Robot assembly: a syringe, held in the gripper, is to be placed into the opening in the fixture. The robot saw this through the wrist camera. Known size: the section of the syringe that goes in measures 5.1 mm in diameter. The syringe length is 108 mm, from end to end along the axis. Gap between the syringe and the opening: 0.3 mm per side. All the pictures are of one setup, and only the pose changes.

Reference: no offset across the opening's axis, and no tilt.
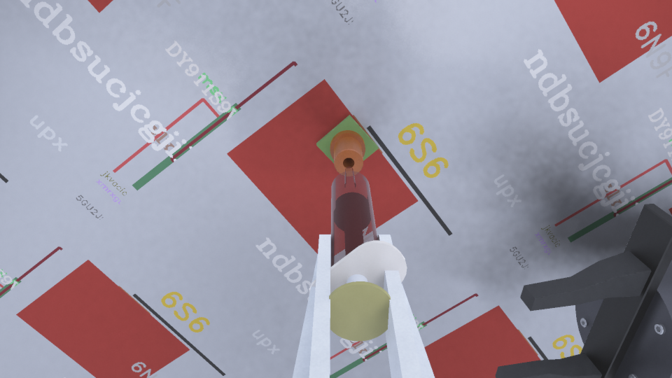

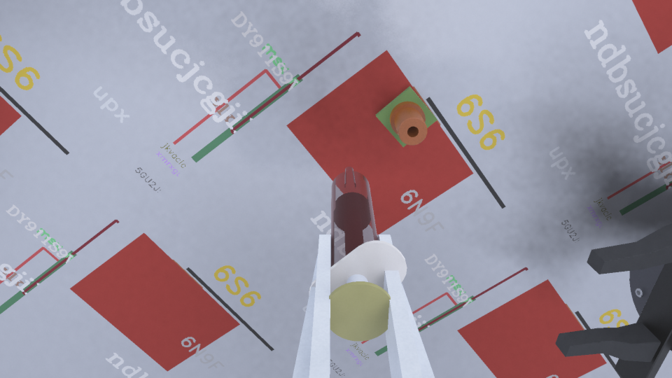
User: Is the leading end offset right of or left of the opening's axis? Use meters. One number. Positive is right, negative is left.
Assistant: -0.0346
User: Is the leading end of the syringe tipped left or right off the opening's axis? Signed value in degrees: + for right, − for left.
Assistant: 0.0
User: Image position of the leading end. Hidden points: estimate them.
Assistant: (349, 170)
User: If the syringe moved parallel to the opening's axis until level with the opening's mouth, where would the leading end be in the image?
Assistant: (348, 156)

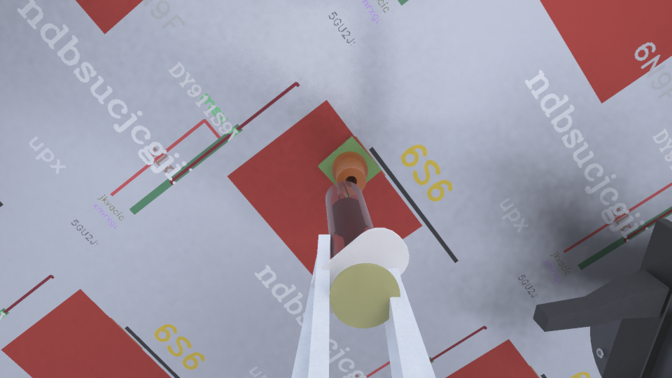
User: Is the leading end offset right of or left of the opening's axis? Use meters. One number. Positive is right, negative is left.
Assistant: -0.0049
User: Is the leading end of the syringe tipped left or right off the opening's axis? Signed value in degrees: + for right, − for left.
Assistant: -2.8
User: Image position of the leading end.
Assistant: (341, 185)
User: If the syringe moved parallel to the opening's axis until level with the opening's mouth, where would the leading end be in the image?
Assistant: (341, 184)

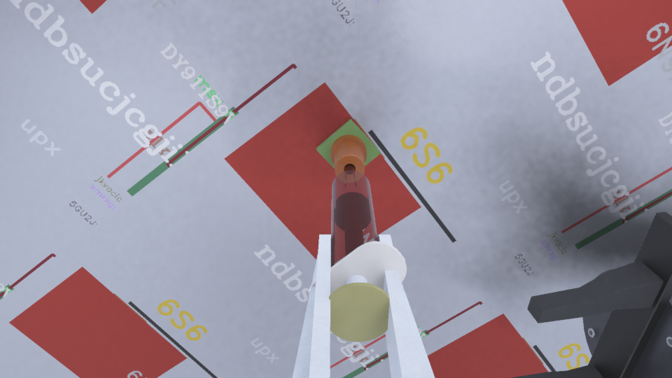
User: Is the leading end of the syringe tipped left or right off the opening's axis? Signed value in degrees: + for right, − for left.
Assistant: +0.2
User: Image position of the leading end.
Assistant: (349, 169)
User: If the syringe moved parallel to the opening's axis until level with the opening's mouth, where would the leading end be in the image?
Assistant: (349, 168)

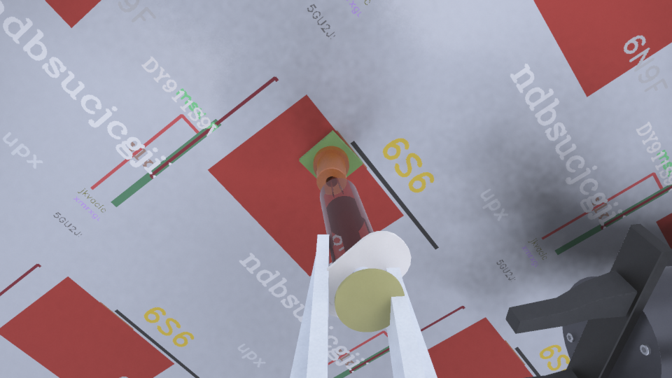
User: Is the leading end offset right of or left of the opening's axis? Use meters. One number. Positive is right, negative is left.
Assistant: +0.0012
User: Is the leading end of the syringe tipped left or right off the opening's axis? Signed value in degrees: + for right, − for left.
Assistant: -4.7
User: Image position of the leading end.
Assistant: (334, 180)
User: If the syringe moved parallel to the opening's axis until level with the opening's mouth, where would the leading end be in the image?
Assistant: (334, 180)

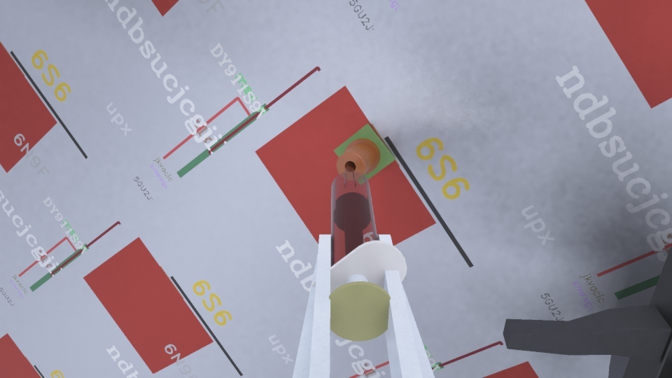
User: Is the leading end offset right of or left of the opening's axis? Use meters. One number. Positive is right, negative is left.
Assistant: +0.0014
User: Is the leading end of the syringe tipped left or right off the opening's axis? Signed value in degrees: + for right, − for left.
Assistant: -18.8
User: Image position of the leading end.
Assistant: (349, 170)
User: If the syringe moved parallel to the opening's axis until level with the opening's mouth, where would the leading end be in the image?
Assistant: (353, 167)

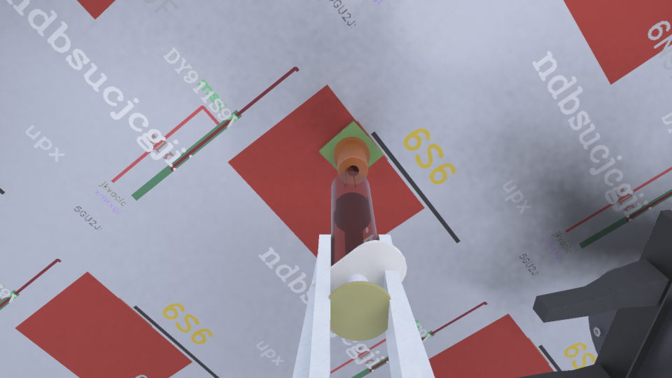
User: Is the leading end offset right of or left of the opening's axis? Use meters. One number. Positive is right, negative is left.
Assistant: -0.0019
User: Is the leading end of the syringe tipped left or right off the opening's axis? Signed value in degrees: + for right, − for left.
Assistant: 0.0
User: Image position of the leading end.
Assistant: (349, 170)
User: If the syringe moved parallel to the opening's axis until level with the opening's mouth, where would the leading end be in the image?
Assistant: (349, 170)
